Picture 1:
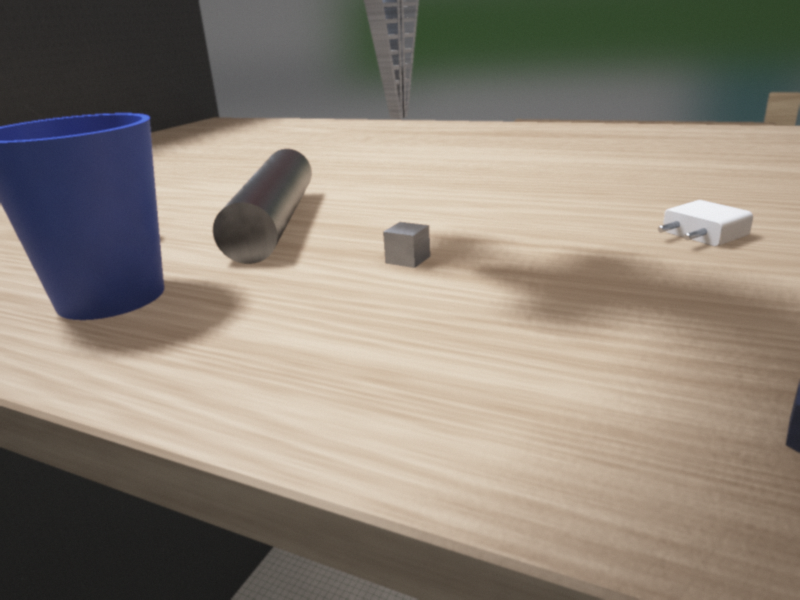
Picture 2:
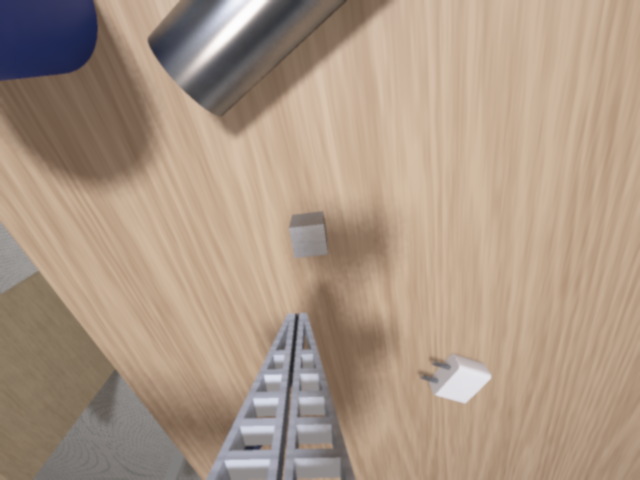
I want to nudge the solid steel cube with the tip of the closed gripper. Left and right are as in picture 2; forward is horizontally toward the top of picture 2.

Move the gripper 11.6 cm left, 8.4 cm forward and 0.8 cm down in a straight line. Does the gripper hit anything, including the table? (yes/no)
yes
